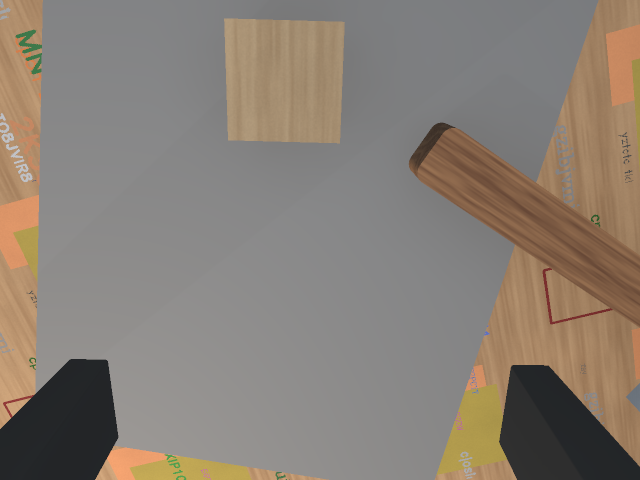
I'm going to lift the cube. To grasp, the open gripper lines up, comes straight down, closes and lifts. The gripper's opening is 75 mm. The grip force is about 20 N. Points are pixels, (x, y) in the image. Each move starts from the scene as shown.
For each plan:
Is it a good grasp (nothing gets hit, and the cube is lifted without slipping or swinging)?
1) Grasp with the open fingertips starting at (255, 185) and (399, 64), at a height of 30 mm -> No.
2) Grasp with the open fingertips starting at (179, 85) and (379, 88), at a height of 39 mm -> Yes.
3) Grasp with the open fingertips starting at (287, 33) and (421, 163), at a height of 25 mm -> No.
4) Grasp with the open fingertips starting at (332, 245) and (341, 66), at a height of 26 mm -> No.
